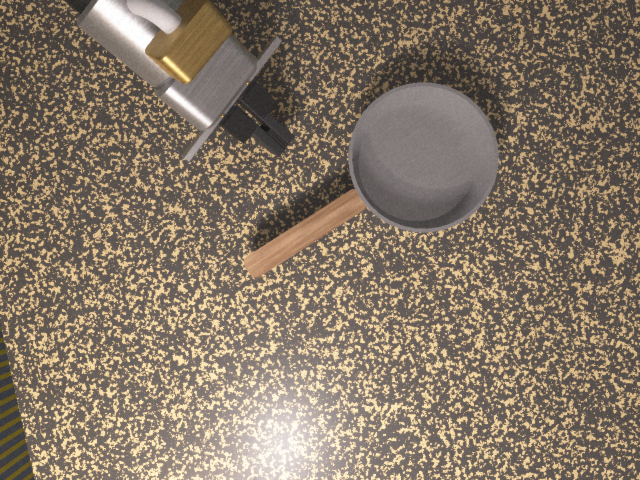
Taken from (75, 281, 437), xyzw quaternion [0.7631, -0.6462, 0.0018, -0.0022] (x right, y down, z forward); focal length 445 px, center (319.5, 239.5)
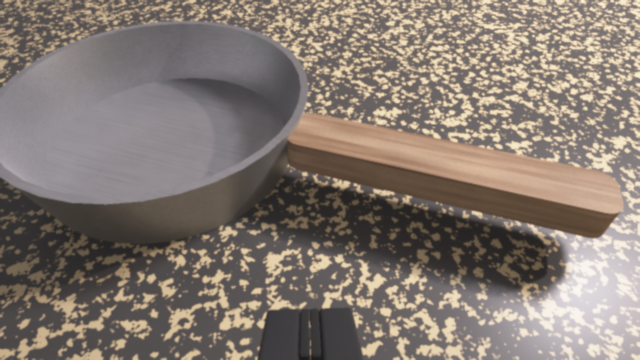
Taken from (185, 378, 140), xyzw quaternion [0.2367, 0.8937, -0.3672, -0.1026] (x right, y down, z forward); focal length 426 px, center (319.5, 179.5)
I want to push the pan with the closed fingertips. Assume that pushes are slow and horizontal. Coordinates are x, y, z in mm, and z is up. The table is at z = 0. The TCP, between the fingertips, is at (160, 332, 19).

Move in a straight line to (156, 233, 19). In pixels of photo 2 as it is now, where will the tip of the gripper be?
(208, 145)

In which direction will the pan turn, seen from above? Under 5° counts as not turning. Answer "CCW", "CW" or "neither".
neither
